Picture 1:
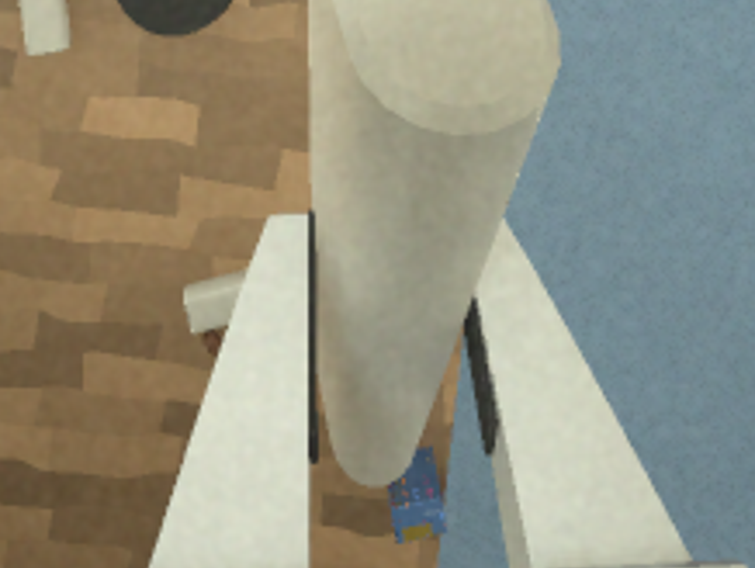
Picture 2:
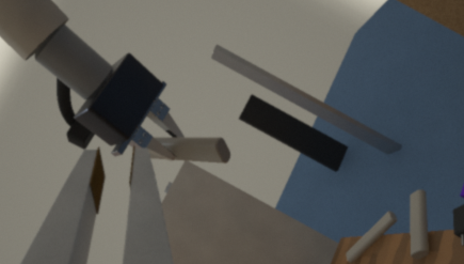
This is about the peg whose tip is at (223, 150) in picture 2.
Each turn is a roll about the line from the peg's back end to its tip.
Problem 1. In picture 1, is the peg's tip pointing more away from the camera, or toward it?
away
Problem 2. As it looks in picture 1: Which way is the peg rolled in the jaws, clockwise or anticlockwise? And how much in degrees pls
12° anticlockwise
